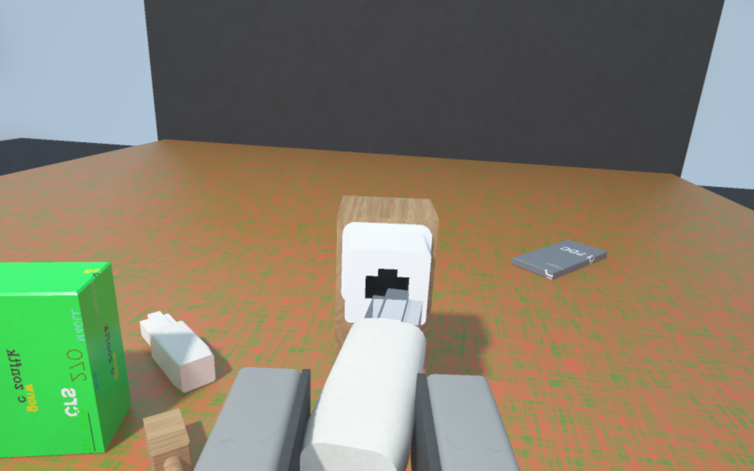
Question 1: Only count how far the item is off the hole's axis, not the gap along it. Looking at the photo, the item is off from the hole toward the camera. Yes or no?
Yes
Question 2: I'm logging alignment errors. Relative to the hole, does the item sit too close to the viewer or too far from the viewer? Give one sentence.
It sits too close to the viewer.
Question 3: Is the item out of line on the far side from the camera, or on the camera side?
On the camera side, 2.5 mm.
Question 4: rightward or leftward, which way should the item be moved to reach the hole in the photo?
leftward
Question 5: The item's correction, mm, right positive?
-2.3 mm
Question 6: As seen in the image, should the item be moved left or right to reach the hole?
Left
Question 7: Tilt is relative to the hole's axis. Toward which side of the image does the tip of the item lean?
Right
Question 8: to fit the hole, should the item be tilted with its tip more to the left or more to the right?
left
